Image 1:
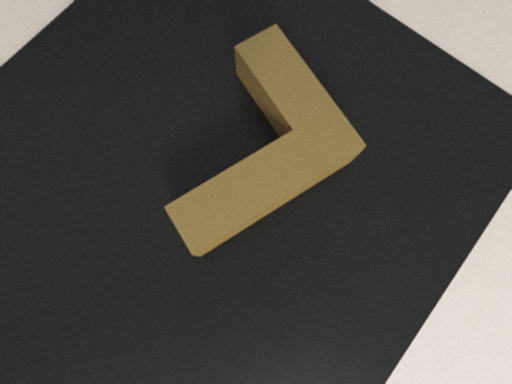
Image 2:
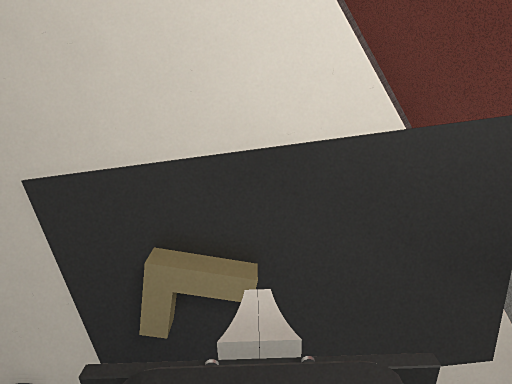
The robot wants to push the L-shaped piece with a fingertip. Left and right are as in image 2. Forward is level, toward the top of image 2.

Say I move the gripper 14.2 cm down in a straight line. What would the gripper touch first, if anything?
The table
